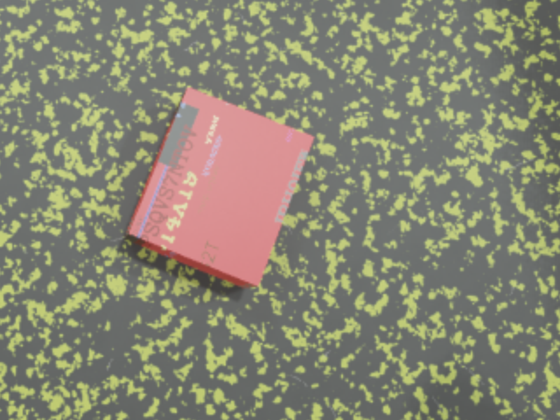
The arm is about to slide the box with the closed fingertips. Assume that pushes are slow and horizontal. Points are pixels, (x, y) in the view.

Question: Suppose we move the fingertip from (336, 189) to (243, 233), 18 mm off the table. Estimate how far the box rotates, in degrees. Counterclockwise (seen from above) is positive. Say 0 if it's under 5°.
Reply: -21
